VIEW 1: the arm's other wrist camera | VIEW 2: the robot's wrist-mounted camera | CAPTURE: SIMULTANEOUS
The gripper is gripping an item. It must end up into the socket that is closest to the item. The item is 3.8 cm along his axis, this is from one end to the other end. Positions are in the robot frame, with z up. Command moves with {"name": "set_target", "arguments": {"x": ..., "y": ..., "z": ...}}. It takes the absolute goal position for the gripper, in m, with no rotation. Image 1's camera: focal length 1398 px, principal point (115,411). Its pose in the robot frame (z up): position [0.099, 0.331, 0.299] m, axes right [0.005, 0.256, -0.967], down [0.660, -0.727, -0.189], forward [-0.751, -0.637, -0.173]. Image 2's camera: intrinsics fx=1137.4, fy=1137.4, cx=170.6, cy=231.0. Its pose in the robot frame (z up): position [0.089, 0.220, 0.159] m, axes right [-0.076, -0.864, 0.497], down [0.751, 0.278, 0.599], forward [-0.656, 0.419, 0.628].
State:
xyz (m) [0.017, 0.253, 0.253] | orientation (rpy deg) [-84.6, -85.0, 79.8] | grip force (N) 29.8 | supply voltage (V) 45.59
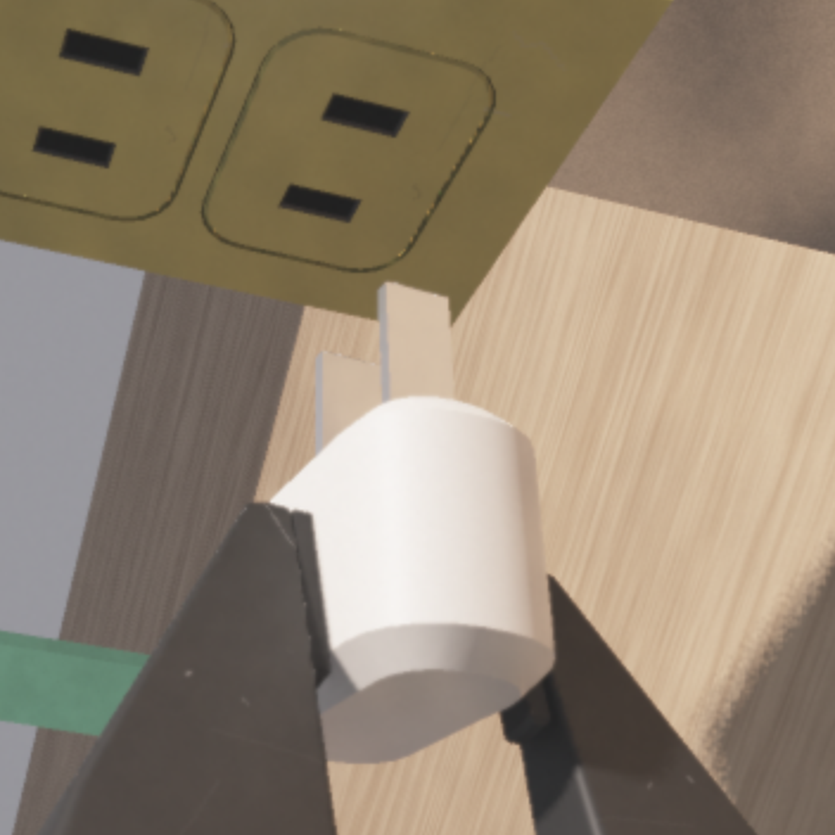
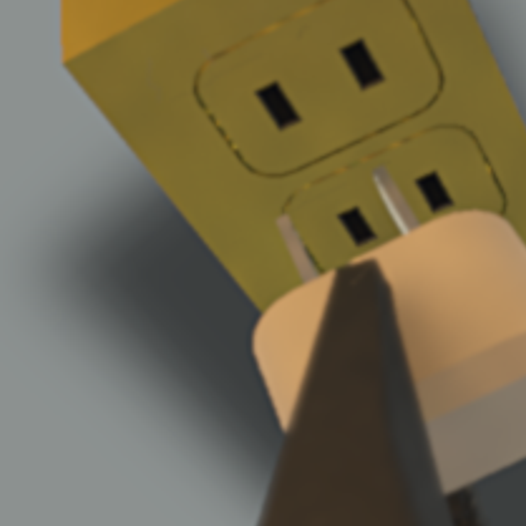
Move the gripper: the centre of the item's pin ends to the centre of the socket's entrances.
{"name": "set_target", "arguments": {"x": -0.008, "y": 0.256, "z": 0.254}}
